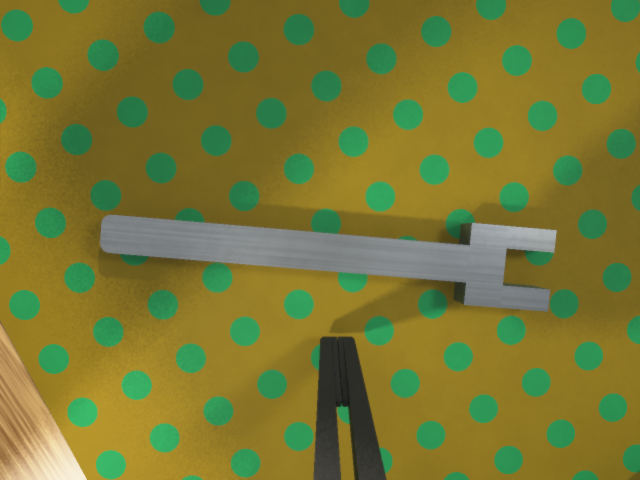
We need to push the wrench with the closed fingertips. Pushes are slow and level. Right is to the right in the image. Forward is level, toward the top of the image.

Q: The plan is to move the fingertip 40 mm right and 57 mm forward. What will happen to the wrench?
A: It slides, and turns counterclockwise by about 15° (seen from above).
